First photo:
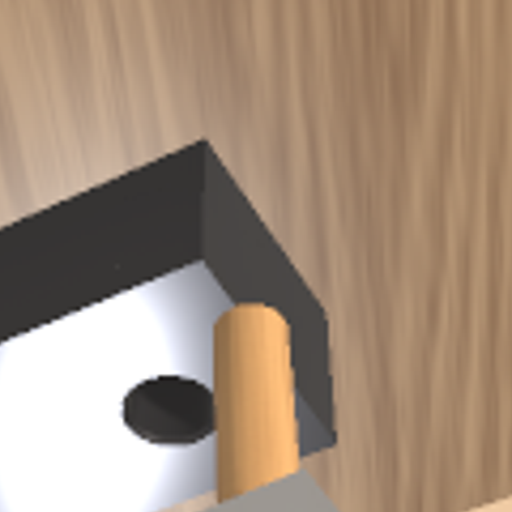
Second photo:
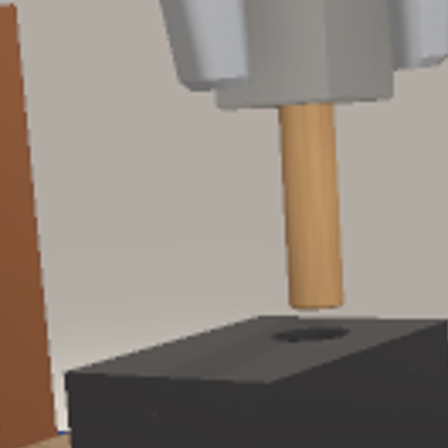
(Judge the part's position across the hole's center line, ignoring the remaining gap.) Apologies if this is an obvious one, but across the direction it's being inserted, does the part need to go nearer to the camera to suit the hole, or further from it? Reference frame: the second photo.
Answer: nearer
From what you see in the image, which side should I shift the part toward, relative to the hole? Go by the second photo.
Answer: The left
